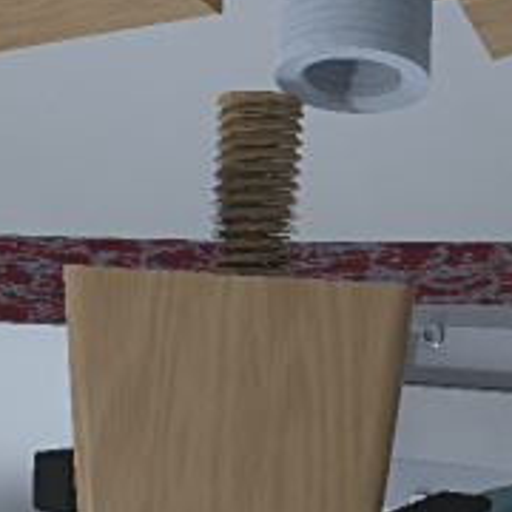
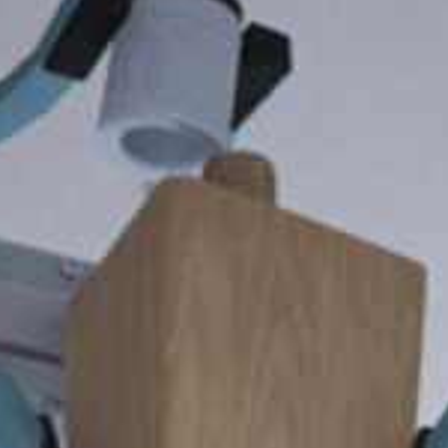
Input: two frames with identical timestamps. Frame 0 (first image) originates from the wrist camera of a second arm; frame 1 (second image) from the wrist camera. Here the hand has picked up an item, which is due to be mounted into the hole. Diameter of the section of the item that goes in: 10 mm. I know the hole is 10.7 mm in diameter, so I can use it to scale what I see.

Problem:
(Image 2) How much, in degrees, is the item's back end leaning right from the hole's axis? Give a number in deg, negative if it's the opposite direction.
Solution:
4
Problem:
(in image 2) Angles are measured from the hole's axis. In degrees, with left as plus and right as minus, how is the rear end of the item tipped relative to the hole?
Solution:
-4°
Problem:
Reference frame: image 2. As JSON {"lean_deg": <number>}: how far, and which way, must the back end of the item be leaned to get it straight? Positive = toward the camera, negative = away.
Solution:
{"lean_deg": -13}
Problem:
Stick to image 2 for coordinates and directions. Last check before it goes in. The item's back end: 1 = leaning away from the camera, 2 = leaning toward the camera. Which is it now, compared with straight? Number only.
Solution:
2
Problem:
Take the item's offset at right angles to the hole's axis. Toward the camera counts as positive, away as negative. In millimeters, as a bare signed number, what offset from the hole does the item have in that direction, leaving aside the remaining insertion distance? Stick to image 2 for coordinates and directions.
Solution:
-0.9
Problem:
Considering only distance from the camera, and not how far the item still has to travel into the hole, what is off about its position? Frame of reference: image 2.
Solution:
It is too far from the camera
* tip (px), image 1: [261, 98]
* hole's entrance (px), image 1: [352, 82]
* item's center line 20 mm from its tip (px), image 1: [251, 280]
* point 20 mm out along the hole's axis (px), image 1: [341, 263]
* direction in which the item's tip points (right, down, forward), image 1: [0.05, -0.98, 0.16]
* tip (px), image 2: [239, 172]
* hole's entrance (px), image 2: [160, 150]
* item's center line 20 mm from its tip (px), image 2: [237, 296]
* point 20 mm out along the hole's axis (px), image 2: [139, 289]
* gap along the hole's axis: 1.2 mm
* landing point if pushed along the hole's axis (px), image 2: [240, 164]
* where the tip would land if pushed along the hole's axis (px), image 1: [262, 88]
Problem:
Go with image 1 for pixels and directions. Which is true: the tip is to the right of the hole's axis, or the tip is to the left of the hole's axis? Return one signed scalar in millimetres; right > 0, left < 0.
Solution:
-9.8
